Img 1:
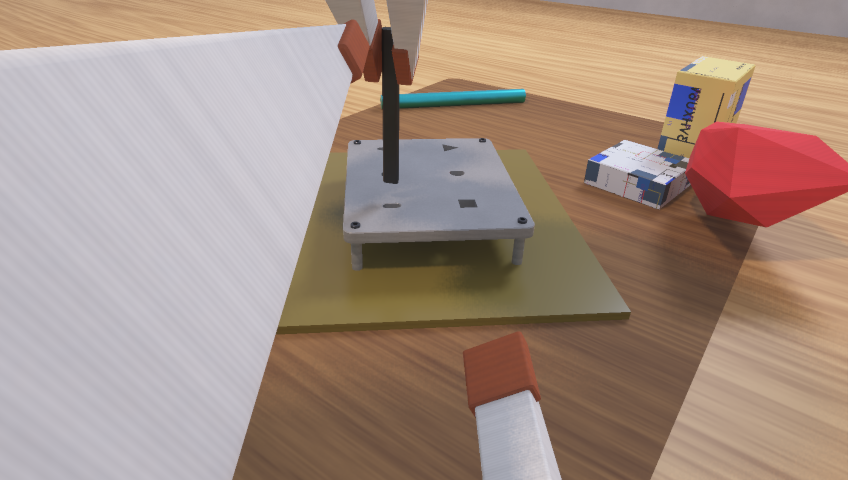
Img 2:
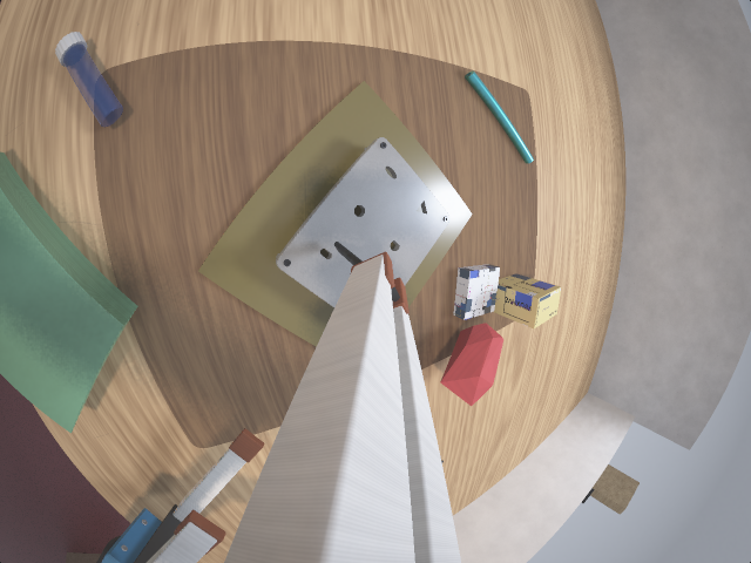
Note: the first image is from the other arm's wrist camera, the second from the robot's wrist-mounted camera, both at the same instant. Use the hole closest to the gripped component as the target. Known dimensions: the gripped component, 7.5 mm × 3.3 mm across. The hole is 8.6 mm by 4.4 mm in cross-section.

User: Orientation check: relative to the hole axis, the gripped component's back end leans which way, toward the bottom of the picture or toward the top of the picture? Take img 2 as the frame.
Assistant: Down
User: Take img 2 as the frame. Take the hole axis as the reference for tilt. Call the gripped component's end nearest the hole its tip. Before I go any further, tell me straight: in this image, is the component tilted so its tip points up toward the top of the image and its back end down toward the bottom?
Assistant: Yes
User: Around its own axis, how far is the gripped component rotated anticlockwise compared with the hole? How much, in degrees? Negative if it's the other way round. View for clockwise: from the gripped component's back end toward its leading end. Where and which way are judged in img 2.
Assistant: -17
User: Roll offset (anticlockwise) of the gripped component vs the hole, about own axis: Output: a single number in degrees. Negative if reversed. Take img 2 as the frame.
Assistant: -17
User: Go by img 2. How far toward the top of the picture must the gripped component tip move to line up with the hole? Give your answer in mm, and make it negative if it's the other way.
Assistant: -7
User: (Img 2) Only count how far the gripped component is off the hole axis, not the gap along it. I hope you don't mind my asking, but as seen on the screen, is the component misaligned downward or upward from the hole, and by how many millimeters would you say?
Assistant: Upward, 7 mm
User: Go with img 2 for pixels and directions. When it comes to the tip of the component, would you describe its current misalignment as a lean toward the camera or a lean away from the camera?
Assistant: Away
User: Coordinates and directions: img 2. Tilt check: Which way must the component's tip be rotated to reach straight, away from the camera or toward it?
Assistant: The tip must be rotated 2° toward the camera.
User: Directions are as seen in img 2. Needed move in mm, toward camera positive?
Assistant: 2 mm
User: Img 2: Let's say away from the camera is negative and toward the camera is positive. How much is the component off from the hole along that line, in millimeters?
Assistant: -2 mm
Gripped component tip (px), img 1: (390, 181)
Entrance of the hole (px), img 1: (391, 205)
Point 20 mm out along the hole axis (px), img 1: (391, 166)
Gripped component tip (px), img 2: (338, 247)
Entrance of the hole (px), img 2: (326, 254)
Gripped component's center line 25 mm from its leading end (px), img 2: (352, 258)
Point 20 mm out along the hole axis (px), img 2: (338, 259)
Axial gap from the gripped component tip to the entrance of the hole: 9 mm
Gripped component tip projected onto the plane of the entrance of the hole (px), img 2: (333, 245)
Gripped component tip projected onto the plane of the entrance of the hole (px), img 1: (391, 198)
